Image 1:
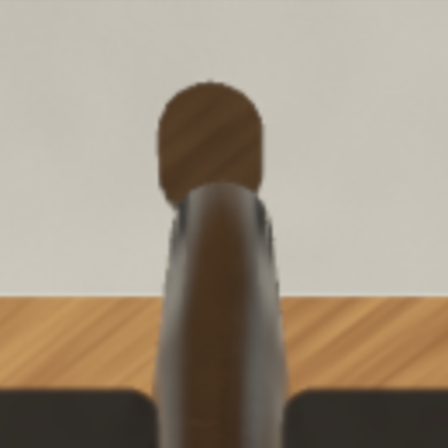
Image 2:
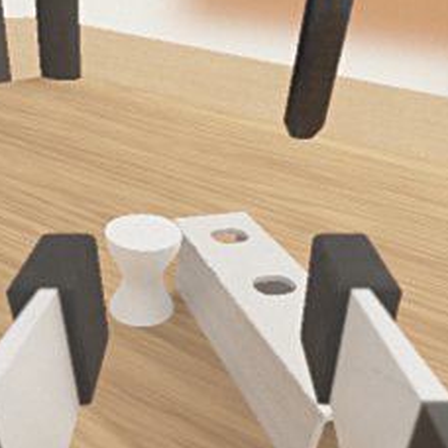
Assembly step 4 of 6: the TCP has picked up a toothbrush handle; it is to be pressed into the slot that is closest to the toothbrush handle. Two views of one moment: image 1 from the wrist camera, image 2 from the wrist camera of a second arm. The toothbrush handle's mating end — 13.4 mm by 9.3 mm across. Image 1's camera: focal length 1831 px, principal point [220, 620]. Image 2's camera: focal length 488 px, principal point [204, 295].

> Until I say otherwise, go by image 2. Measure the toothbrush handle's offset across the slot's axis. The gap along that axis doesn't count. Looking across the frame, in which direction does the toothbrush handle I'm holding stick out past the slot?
To the left.
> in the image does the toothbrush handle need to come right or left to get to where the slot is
right
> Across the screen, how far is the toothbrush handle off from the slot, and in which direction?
1.7 mm to the left
